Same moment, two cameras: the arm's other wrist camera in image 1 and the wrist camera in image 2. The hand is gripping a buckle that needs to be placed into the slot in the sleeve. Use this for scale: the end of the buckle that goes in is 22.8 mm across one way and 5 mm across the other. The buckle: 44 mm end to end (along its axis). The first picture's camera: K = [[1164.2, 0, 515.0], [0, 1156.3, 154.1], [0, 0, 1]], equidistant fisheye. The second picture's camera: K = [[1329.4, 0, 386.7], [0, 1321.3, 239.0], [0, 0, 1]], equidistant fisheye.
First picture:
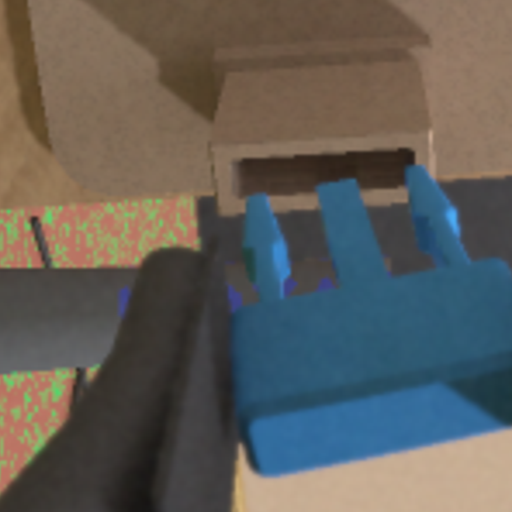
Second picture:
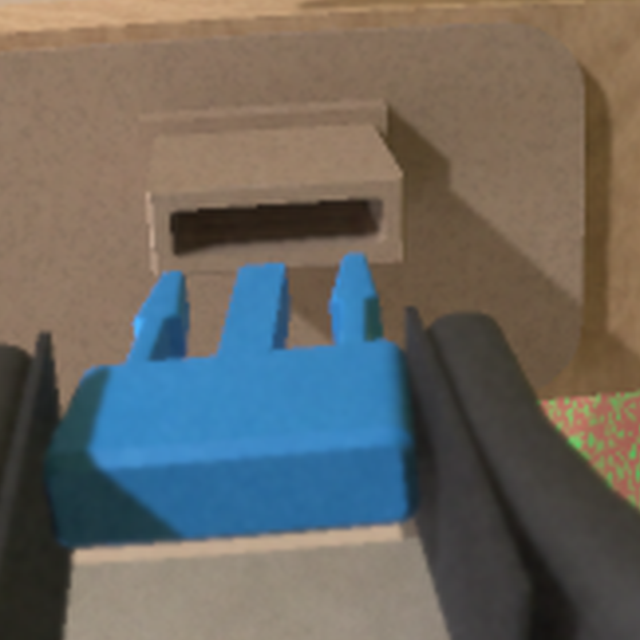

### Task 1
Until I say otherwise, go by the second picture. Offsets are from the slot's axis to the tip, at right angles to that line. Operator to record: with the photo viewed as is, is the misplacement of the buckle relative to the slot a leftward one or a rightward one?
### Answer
Leftward
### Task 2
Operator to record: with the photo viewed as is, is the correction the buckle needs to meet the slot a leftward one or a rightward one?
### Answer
Rightward
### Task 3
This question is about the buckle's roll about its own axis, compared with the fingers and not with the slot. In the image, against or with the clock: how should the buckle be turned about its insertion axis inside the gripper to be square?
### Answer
with the clock
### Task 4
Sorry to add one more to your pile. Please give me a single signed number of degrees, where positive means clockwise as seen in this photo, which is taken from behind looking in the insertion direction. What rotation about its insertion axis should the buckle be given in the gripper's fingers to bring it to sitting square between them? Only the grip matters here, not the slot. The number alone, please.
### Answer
4
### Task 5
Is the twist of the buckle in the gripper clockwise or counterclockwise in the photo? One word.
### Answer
counterclockwise
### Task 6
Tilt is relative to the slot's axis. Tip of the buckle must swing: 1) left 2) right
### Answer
1
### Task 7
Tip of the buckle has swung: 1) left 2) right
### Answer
2
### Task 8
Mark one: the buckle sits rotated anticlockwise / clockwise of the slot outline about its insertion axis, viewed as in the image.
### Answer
anticlockwise
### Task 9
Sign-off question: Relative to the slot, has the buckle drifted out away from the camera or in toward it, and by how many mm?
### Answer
Out away from the camera, 1.9 mm
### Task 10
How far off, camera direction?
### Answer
1.9 mm too far from the camera.
